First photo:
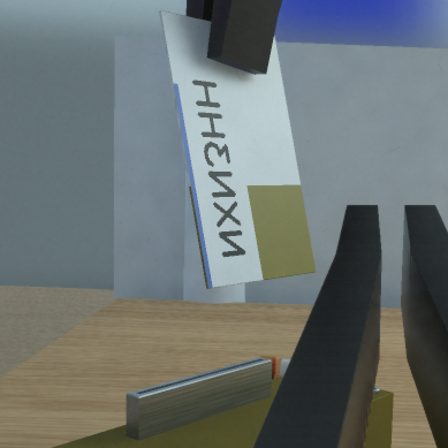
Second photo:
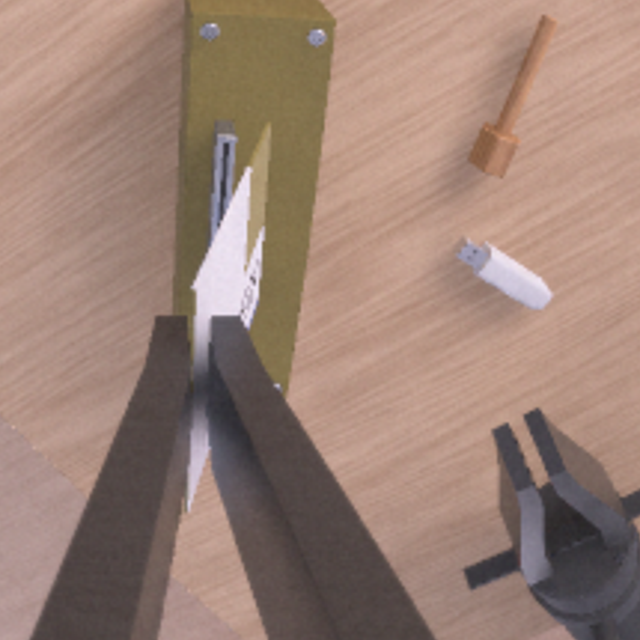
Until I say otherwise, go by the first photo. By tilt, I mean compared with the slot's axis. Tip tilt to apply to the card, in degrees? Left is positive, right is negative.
+11°

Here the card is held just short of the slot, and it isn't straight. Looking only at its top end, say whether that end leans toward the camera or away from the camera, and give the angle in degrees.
Away from the camera, 11°

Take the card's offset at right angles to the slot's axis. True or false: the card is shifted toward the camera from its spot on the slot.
False

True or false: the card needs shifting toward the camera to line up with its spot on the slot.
True

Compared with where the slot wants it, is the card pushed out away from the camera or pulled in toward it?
Pushed out

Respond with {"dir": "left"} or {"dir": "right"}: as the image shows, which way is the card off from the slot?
{"dir": "right"}

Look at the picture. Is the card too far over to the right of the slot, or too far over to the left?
right
